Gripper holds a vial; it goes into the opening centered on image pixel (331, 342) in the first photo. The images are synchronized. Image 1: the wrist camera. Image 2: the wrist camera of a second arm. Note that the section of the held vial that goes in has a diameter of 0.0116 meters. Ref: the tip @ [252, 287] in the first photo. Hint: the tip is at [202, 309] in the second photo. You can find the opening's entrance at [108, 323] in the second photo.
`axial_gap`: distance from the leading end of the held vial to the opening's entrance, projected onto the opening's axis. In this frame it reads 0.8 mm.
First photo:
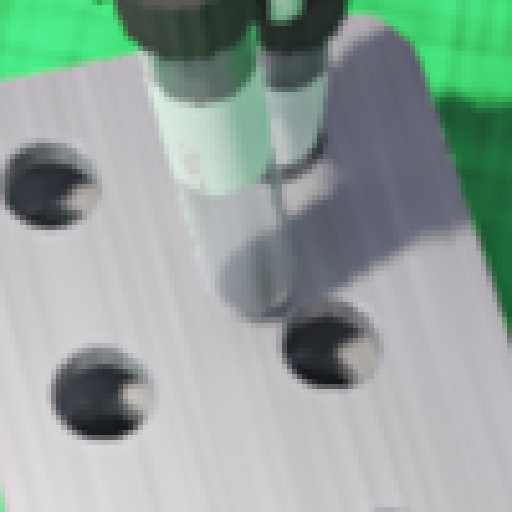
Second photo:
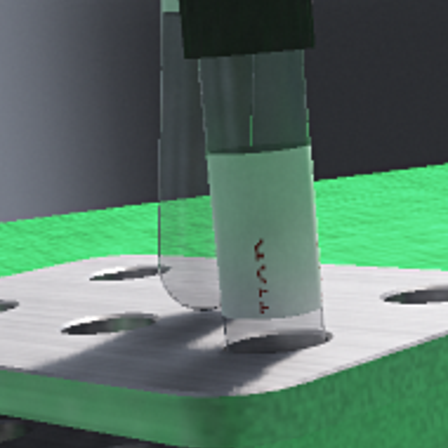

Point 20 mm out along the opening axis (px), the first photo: [344, 276]
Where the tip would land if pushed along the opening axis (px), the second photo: [202, 316]
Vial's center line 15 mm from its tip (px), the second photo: [204, 191]
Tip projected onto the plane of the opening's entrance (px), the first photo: [251, 290]
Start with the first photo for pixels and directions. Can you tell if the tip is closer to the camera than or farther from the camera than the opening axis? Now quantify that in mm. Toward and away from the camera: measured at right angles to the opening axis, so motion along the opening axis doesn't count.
Farther, 5.5 mm
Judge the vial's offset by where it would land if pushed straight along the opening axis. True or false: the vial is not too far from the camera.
False
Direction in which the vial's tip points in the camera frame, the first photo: [0.07, 0.29, 0.95]
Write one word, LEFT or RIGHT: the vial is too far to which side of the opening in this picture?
LEFT
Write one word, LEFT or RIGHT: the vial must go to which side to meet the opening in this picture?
RIGHT
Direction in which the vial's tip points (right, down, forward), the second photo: [-0.03, 0.98, 0.19]
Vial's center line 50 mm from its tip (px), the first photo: [207, 81]
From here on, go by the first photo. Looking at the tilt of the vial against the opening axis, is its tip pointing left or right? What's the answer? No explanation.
Right
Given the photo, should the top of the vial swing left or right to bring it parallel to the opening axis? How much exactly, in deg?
Right, 8°
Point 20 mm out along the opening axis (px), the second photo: [90, 167]
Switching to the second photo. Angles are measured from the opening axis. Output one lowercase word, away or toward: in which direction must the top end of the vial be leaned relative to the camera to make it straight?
toward
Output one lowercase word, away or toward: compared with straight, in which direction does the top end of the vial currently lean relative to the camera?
away
